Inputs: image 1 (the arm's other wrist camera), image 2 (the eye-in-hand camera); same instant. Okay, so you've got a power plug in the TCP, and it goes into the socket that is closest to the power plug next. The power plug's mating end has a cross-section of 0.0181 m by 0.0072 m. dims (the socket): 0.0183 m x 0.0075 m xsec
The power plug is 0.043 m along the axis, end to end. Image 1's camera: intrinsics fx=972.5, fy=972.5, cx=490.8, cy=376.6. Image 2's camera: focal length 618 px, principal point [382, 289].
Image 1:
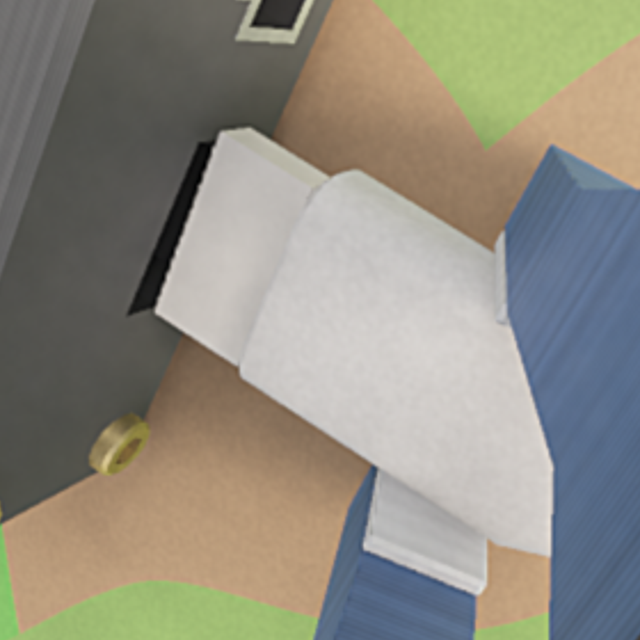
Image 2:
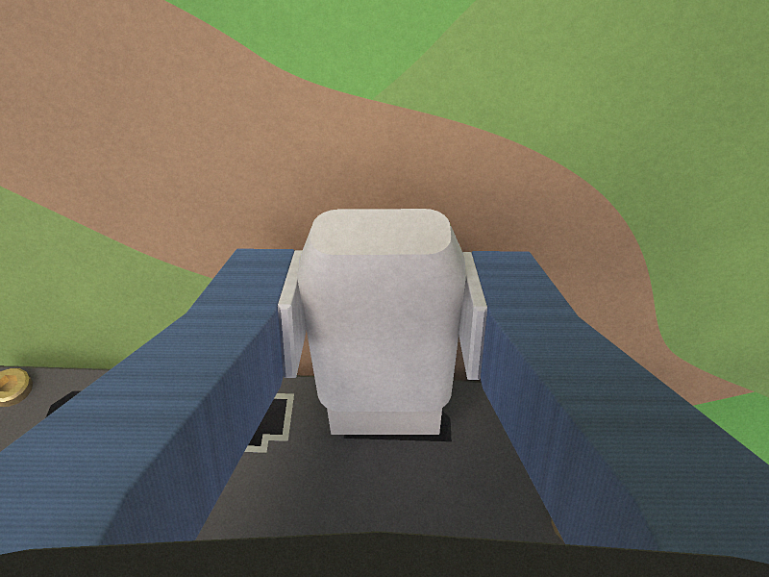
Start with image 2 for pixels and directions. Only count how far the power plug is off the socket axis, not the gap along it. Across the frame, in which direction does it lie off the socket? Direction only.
left
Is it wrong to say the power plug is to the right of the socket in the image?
Yes
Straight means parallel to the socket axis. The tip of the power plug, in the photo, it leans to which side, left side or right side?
right
